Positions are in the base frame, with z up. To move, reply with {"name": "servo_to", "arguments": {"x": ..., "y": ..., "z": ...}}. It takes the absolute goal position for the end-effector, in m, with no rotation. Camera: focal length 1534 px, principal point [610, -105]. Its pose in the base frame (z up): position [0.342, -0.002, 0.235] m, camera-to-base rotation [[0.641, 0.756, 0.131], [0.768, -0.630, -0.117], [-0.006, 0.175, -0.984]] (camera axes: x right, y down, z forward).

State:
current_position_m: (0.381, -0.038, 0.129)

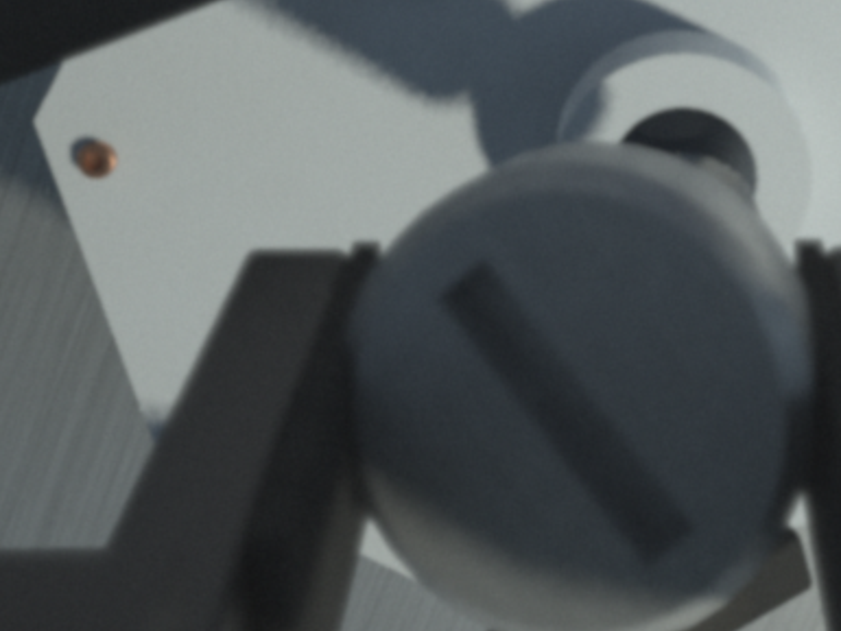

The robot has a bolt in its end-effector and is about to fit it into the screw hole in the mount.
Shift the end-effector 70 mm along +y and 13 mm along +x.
{"name": "servo_to", "arguments": {"x": 0.394, "y": 0.032, "z": 0.129}}
